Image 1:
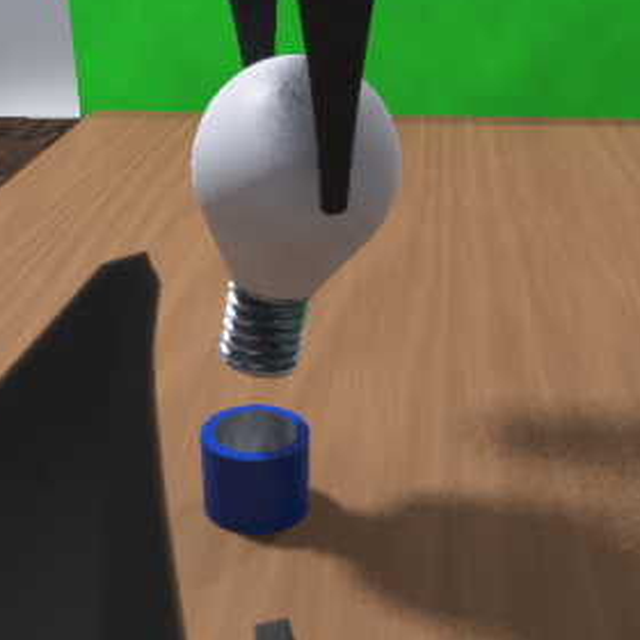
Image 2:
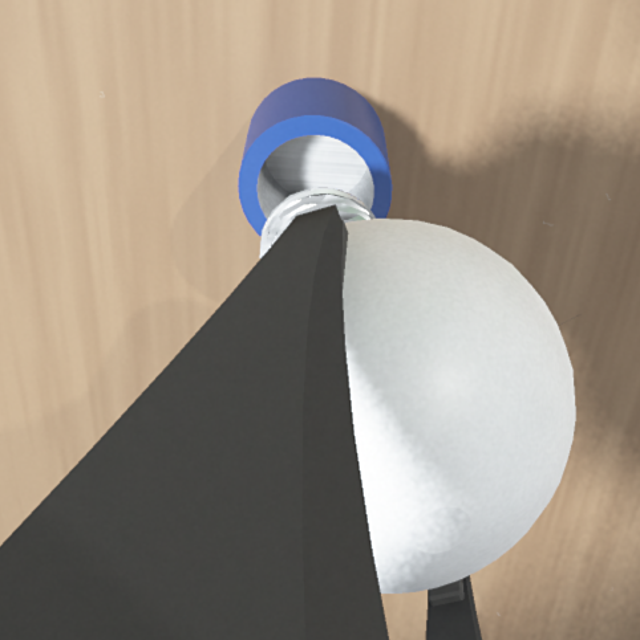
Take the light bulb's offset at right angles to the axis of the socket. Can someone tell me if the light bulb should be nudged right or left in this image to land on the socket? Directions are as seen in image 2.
It should be nudged left.
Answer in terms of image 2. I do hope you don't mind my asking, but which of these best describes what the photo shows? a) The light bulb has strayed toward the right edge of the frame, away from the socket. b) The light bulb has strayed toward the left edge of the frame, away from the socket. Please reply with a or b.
a
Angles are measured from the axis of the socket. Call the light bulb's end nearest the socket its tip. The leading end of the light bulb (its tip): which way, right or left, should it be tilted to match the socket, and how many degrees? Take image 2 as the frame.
Right, 11°
